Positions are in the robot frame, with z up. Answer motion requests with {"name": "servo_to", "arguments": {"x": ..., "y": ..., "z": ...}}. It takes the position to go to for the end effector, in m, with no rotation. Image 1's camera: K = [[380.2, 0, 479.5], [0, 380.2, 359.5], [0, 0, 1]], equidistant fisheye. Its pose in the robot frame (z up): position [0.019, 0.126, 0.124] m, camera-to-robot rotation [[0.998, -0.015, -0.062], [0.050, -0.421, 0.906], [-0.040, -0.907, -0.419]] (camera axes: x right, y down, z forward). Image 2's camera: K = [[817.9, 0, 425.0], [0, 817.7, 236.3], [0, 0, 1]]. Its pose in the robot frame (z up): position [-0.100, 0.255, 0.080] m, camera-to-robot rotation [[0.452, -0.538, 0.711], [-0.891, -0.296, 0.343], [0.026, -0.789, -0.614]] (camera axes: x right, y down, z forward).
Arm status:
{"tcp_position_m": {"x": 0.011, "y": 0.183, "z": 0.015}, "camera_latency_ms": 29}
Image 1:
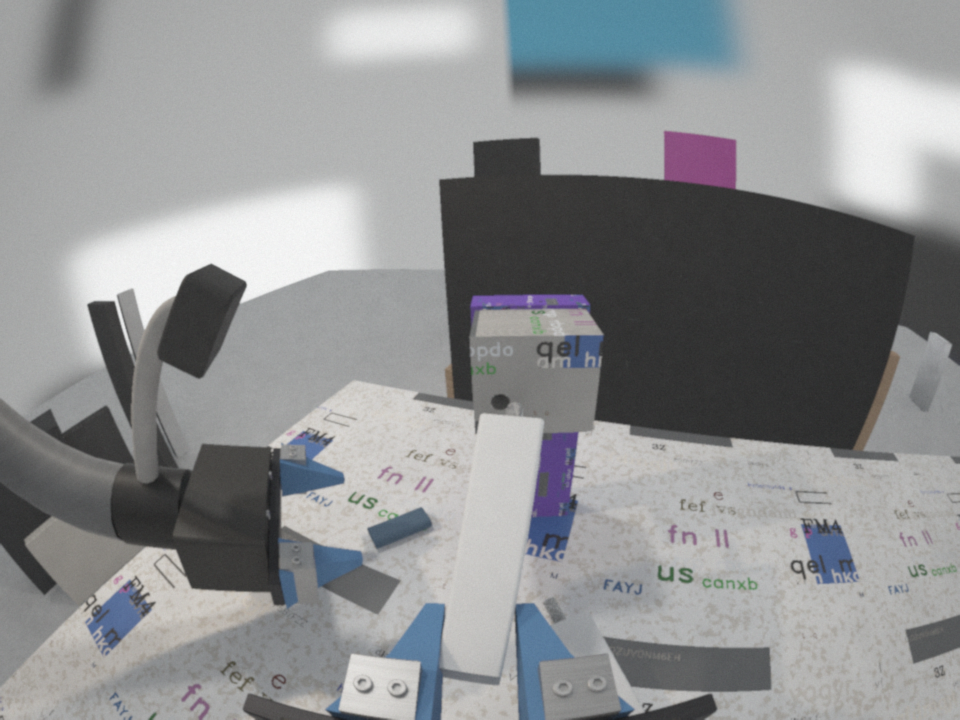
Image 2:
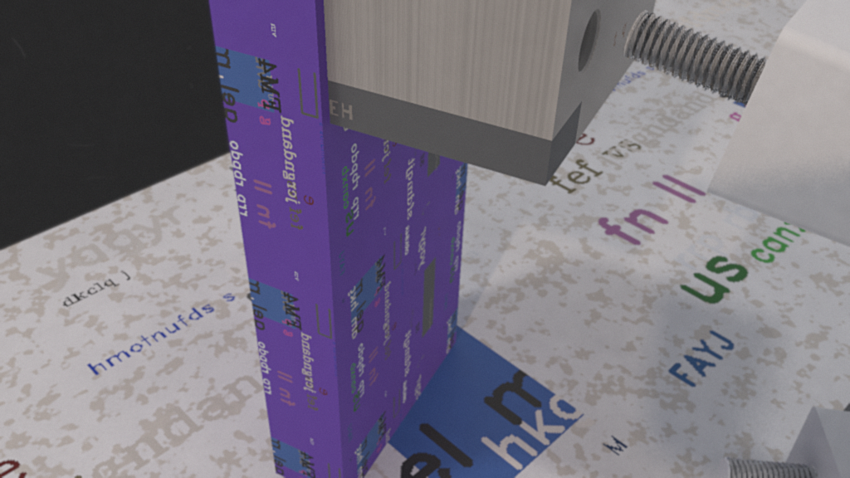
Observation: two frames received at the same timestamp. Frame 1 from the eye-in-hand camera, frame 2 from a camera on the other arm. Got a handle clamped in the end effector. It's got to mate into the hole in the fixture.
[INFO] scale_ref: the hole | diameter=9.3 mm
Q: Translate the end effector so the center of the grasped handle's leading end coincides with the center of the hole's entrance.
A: {"name": "servo_to", "arguments": {"x": 0.004, "y": 0.188, "z": 0.015}}
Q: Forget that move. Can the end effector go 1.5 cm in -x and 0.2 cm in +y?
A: {"name": "servo_to", "arguments": {"x": -0.004, "y": 0.185, "z": 0.015}}
